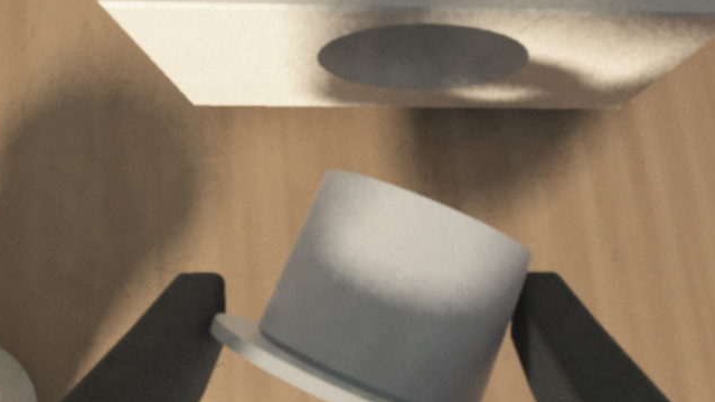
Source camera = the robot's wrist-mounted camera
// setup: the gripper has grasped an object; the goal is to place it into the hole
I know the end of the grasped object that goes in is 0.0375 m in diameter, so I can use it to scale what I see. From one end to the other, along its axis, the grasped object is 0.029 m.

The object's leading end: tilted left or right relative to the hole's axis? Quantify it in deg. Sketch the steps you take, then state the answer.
Leading end at (427, 215)
20 mm back along its center line: (381, 330)
If it were straight, that would be at (428, 339)
The difference has a component of 46.6 px left
At about 6.15 px/mm, that's 46.6 / 6.15 = 7.6 mm
Its tail end leans asin(7.6 / 20) = 22° that way, so its leading end points right
Answer: Right, 22°

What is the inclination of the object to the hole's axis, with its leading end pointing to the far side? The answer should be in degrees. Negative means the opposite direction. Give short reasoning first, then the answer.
If it were straight, the object would be seen about 84° from end-on
It's seen about 83° from end-on
Its tail end leans 84 - 83 = 1° to the near side, so its leading end points to the far side
Answer: 1

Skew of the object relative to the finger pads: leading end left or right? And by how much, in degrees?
Right, 22°

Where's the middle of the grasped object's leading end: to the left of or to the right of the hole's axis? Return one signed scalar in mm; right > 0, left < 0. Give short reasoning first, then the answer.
Leading end at (427, 215), hole at (423, 61)
Gap along the axis ≈ 27.4 mm
Pushed straight in, it lands at (425, 62)
Its miss has a component of 2.6 px right
Scale that way ≈ 5.54 px/mm
Offset = 2.6 / 5.54 = 0.5 mm
Answer: 0.5

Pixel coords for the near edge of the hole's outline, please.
(422, 23)
